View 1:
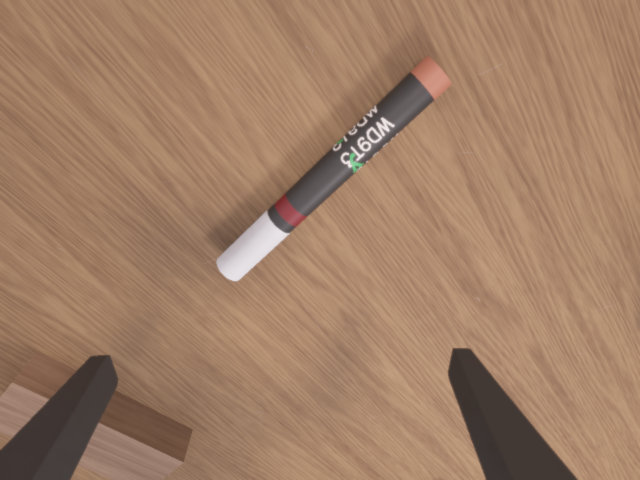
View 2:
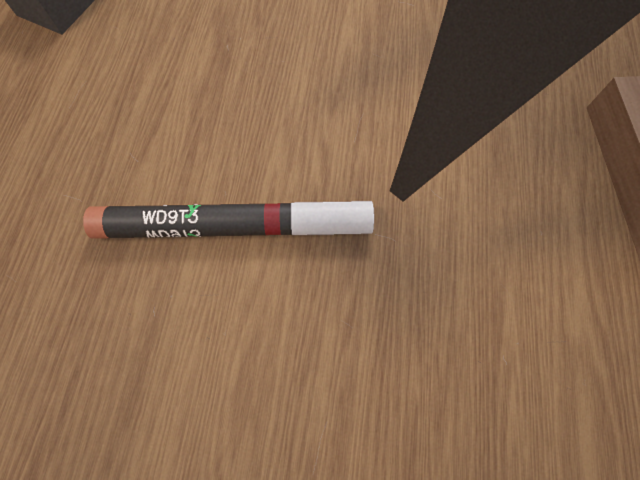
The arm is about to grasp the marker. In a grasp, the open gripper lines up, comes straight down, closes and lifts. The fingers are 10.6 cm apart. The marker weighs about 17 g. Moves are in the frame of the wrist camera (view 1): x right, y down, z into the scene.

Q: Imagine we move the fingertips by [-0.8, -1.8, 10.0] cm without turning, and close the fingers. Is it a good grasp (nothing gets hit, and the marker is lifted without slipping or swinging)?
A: No

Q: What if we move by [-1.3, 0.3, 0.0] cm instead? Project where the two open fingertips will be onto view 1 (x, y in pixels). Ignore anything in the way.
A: [74, 376] and [410, 369]
